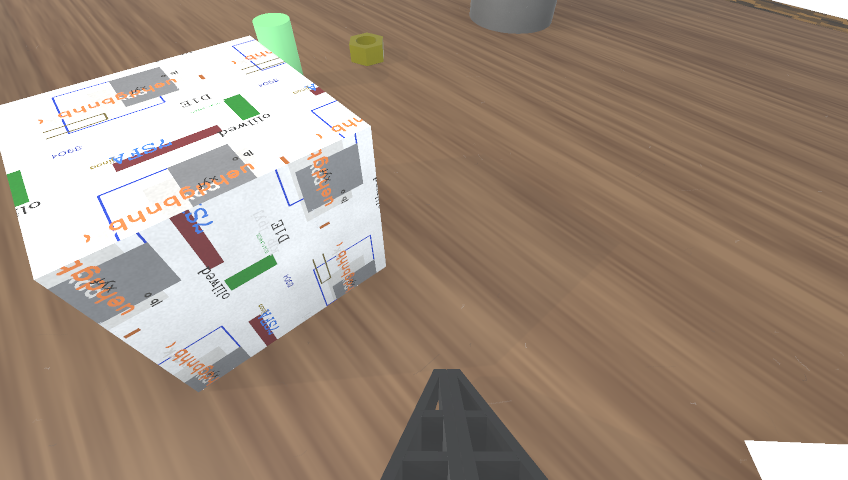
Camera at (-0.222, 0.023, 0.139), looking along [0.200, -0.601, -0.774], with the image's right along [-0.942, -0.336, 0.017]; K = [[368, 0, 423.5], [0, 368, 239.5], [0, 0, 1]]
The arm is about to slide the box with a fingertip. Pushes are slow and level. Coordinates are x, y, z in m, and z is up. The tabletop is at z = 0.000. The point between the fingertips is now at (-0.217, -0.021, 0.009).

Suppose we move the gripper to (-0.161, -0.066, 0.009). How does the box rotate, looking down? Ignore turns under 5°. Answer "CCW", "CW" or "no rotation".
CCW
